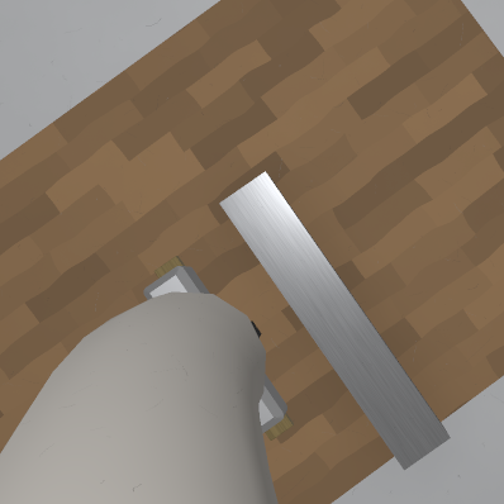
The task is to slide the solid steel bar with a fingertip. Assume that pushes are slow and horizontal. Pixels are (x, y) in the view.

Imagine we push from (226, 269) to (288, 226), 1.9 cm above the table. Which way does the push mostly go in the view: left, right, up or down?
right

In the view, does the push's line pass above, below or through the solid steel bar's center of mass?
Above it

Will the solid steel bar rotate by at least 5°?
Yes
